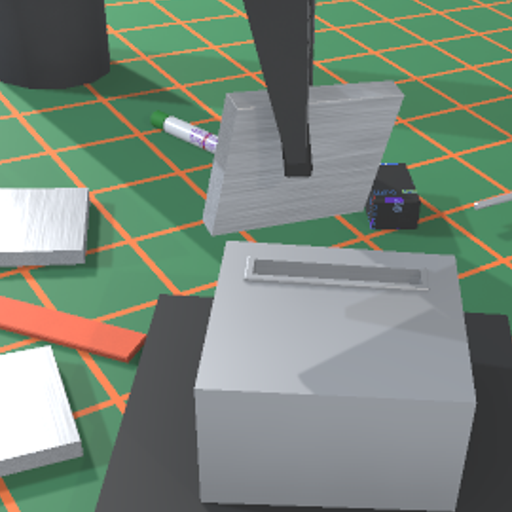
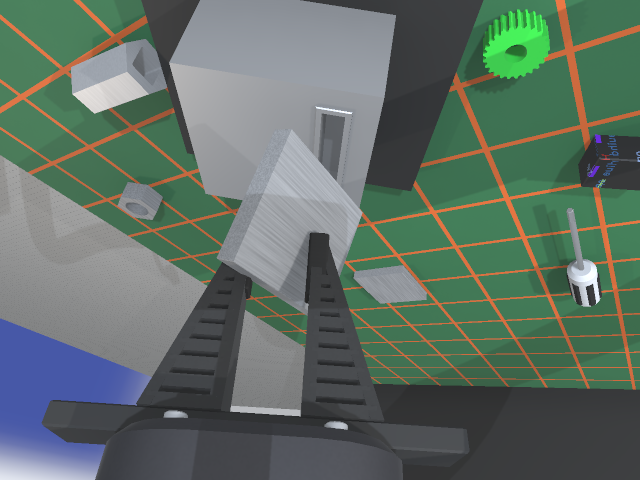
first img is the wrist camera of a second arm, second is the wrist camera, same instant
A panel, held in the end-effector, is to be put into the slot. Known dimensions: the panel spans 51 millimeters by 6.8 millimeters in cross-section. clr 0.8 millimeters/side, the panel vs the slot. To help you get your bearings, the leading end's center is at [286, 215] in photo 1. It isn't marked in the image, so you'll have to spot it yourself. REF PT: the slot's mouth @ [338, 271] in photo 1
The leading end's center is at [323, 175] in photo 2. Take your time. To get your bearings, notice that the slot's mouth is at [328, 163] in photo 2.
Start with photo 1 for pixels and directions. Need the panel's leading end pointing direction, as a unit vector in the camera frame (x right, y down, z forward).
[-0.31, 0.64, 0.71]
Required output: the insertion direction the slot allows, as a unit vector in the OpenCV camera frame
[-0.11, 0.78, 0.62]
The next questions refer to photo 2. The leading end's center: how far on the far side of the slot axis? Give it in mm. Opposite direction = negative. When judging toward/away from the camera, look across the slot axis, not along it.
-17
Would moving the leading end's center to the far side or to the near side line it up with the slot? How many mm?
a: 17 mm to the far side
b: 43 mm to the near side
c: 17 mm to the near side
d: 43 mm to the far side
a
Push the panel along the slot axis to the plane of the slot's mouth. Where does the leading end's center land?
[332, 134]
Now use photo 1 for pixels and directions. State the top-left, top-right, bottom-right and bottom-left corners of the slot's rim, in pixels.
[254, 259], [420, 269], [421, 284], [252, 274]
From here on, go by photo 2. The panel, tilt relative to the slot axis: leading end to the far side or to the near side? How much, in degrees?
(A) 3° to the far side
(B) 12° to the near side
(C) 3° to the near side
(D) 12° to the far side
B
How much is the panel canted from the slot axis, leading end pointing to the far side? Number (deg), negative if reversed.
-12
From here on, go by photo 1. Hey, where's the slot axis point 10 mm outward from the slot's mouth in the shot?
[339, 245]
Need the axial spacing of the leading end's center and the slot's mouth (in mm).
19 mm
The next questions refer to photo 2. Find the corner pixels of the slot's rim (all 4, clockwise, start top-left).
[321, 113], [345, 117], [333, 203], [315, 199]
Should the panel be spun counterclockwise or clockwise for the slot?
Clockwise
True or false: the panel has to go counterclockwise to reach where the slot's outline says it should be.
False.
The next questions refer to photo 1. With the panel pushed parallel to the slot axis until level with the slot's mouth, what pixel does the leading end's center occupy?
[284, 267]
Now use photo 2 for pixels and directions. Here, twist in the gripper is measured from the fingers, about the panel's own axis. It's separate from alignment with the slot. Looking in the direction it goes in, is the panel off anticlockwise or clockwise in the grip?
anticlockwise
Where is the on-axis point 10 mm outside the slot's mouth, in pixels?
[324, 183]
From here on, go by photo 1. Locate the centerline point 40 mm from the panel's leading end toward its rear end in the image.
[316, 106]
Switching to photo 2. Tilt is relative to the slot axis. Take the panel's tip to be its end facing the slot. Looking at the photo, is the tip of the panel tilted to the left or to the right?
To the right.
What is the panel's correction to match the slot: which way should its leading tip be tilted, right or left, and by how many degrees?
Left, 9 degrees
